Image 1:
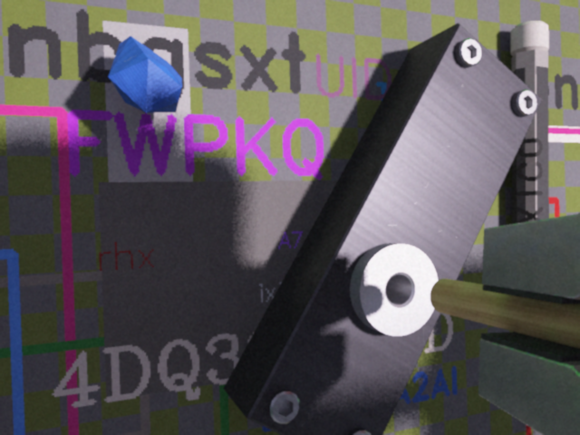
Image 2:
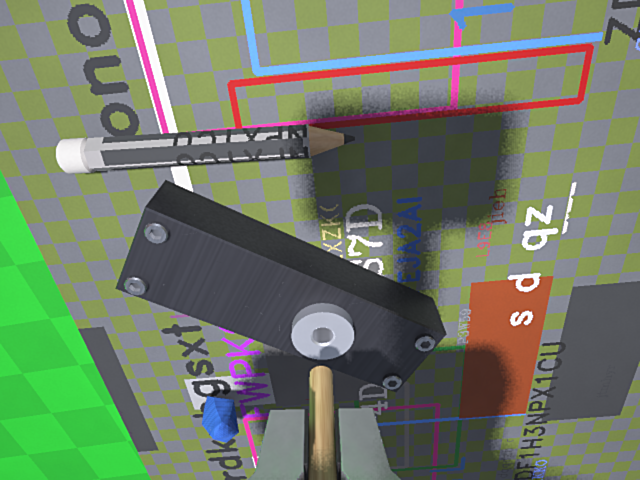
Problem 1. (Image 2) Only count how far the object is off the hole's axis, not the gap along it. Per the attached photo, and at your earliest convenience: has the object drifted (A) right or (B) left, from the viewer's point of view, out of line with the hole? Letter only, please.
B
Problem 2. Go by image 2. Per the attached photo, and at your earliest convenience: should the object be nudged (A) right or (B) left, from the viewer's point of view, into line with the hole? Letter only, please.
A
